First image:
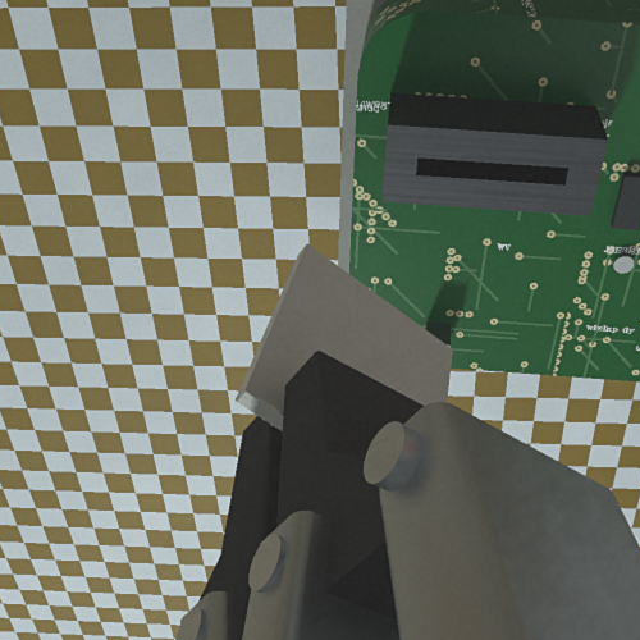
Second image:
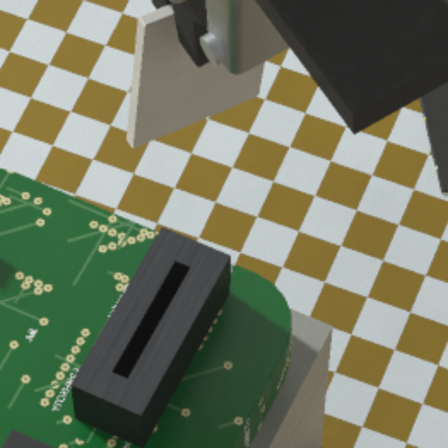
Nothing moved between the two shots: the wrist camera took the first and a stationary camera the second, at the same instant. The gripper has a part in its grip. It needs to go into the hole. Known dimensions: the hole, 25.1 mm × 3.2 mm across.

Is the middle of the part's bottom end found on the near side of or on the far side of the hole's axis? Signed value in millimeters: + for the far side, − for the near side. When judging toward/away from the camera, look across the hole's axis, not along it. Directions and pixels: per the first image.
-2.2
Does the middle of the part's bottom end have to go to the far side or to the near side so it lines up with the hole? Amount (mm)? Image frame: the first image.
2.2 mm to the far side
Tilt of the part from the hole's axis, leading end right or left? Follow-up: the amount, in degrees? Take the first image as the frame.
4° right
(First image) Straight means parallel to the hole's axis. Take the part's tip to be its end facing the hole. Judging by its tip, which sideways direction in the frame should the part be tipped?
Left
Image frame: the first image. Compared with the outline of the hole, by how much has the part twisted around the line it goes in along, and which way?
Clockwise, 34°.
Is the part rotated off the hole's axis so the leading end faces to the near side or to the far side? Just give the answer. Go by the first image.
Far side
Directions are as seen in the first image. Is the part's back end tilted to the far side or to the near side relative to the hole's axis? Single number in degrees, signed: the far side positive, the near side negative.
-4
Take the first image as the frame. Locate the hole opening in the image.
[491, 171]
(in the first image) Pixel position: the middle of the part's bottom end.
[377, 302]
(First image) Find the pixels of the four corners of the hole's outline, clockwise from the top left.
[417, 157], [568, 168], [565, 185], [416, 175]
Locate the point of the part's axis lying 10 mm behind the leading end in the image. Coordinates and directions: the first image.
[366, 343]
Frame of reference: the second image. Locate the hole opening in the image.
[151, 318]
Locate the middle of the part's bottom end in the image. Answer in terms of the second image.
[193, 118]
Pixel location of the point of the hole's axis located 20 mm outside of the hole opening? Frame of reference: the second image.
[148, 263]
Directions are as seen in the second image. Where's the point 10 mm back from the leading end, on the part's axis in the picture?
[198, 81]
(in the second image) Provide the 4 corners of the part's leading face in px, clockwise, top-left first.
[126, 140], [252, 87], [258, 96], [132, 149]
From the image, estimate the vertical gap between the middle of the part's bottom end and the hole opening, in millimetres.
41.2
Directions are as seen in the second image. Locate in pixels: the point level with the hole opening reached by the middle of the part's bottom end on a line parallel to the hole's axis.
[195, 244]
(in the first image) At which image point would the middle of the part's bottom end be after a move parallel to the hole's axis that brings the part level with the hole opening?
[388, 163]
